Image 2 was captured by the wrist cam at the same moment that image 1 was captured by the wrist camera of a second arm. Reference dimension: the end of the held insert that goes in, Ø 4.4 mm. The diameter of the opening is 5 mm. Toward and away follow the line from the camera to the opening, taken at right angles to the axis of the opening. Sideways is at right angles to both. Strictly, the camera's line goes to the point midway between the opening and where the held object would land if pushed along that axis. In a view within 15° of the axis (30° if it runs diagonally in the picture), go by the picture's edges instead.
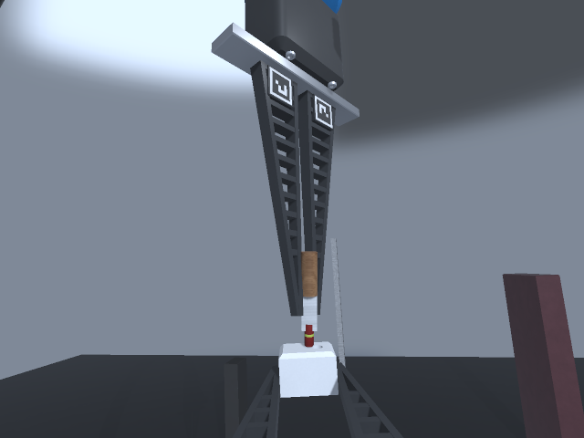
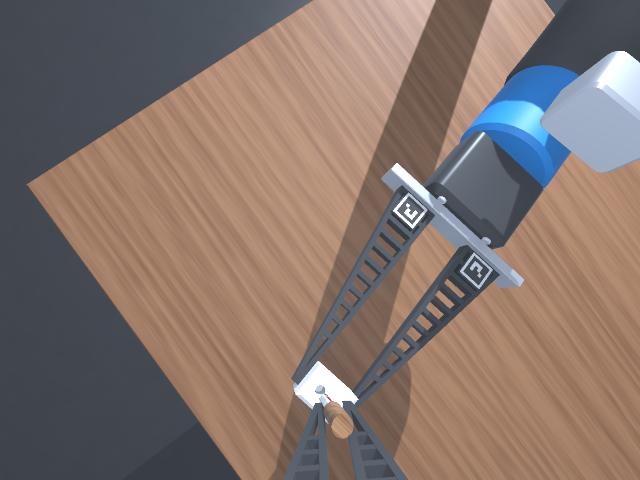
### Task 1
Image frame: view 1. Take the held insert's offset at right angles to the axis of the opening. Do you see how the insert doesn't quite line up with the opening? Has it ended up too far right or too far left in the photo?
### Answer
It's ended up too far left.
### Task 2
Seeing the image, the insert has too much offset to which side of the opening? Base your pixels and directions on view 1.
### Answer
The left
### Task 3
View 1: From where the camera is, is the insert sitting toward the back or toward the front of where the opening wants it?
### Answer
back
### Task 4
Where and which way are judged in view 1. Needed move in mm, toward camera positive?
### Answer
1.2 mm
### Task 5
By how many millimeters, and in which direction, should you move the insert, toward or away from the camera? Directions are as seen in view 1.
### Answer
1.2 mm toward the camera
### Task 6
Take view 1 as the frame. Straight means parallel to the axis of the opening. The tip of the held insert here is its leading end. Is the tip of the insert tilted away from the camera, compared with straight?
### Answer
Yes
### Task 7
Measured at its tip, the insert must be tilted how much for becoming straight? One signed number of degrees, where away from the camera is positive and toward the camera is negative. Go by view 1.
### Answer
-3°
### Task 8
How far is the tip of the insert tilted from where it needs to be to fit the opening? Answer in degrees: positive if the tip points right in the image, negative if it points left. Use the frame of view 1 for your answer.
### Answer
-4°
